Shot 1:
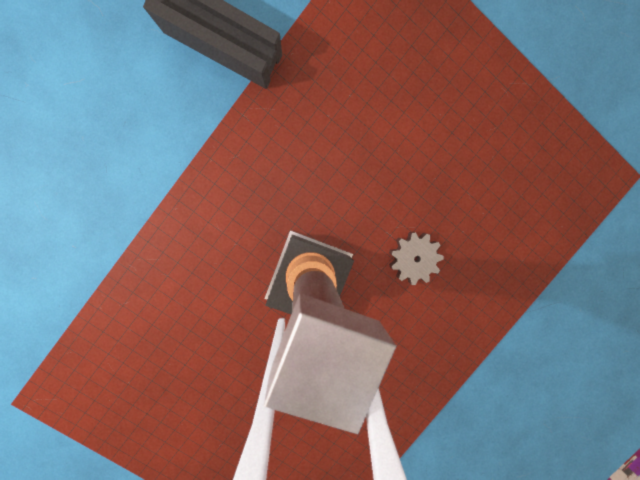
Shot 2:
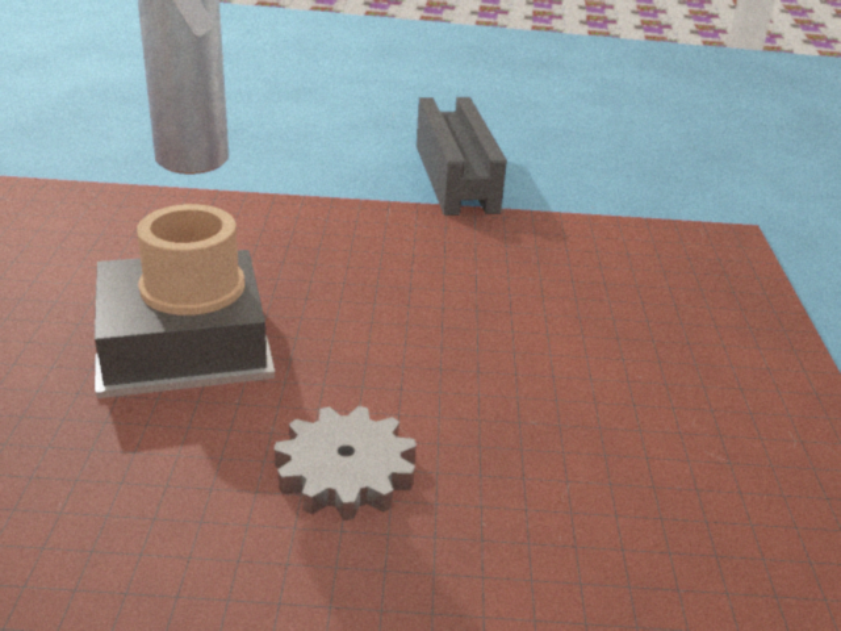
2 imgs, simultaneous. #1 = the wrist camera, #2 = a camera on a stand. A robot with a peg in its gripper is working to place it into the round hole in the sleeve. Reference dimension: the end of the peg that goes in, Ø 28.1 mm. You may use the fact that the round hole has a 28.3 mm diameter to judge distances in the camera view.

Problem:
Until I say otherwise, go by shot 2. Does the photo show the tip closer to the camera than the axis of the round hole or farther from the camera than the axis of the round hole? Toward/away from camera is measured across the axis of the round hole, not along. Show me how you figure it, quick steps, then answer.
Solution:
Shot 2: tip at (192, 161), round hole at (186, 225)
Shot 1: tip at (314, 290), round hole at (312, 285)
Let g be the gap along the axis, d the offset away from shot 2's camera, and s the offset to the right in shot 2
s ≈ 4.4 mm
In shot 2 it looks 24.5 mm out along the axis: 0.88 g + 0.47 d = 24.5
In shot 1 it looks 0.8 mm across the axis (right is positive): -0.85 d + 0.53 s = 0.8
Solving: g = 26.9 mm, d = 1.8 mm
Answer: Farther
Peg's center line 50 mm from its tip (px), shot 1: (319, 320)
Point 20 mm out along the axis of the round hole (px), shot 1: (313, 294)
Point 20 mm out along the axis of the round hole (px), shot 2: (182, 180)
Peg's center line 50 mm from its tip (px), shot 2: (181, 31)
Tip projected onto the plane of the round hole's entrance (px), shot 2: (197, 222)
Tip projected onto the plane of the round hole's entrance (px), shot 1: (312, 279)
